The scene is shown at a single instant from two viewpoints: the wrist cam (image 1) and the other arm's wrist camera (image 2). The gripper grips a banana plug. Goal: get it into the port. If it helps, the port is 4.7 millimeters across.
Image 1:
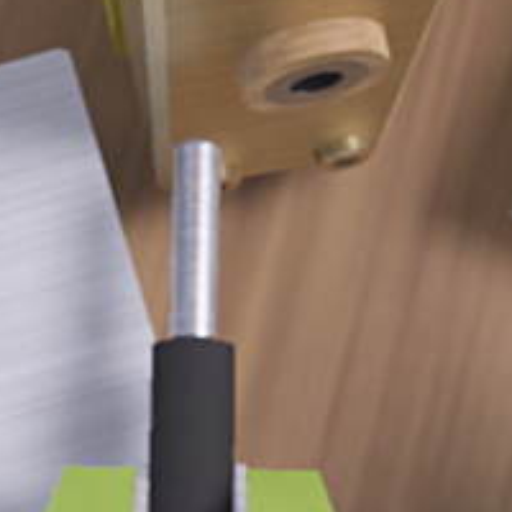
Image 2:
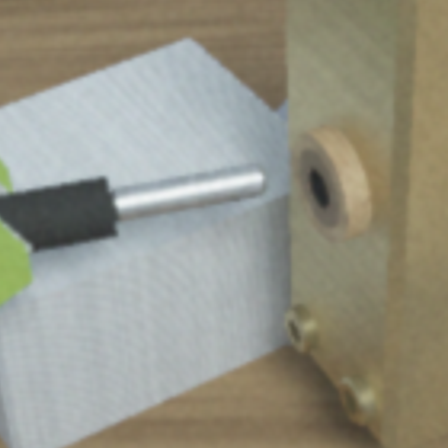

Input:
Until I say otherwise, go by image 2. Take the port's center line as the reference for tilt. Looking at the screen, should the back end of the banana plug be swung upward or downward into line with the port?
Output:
downward
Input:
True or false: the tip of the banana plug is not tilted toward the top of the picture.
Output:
True
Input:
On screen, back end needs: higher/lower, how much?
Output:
Lower, 9°
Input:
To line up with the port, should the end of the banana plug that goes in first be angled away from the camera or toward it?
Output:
away
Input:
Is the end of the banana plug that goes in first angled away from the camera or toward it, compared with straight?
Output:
toward
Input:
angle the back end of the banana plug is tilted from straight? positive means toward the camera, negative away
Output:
-10°
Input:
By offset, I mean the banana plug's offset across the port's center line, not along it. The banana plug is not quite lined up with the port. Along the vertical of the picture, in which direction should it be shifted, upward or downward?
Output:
Downward
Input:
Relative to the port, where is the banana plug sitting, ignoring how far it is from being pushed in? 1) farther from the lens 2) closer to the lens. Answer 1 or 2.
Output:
1
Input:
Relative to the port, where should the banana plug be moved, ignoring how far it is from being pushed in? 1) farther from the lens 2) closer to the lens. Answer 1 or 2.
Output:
2
